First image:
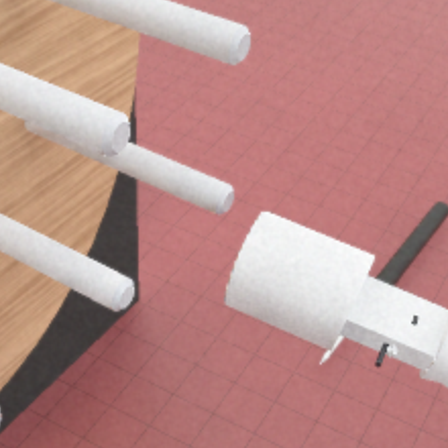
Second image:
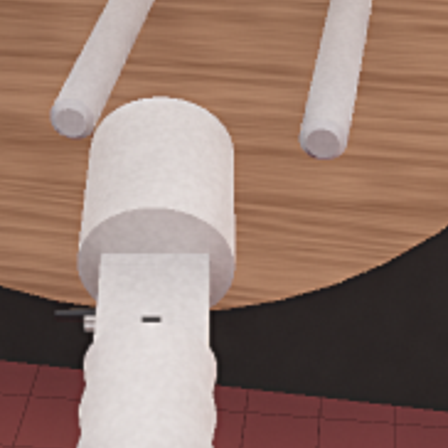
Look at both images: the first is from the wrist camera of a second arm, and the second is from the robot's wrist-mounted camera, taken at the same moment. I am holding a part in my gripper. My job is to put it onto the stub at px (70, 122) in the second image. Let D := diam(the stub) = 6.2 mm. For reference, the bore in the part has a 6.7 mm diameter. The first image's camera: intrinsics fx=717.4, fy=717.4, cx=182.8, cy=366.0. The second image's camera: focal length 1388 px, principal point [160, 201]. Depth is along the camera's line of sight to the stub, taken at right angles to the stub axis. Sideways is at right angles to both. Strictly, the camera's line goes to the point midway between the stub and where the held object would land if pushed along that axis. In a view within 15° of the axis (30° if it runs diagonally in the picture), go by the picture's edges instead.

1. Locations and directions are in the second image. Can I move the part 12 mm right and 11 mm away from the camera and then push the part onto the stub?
No. That move goes the wrong way. Tilt the part's rear end 11° left and 3° towards the camera, pivoting on its leading end. Shift the part 12 mm left and 11 mm away from the camera. Then guide it straight on.
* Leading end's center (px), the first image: [244, 258]
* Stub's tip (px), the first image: [126, 297]
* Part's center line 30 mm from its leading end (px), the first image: [409, 328]
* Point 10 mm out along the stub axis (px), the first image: [174, 321]
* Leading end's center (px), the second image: [162, 153]
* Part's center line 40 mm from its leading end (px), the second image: [148, 407]
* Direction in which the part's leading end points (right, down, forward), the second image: [0.04, -0.65, 0.76]
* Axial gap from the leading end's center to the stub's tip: 14 mm
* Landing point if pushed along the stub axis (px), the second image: [183, 97]
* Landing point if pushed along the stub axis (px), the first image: [177, 227]
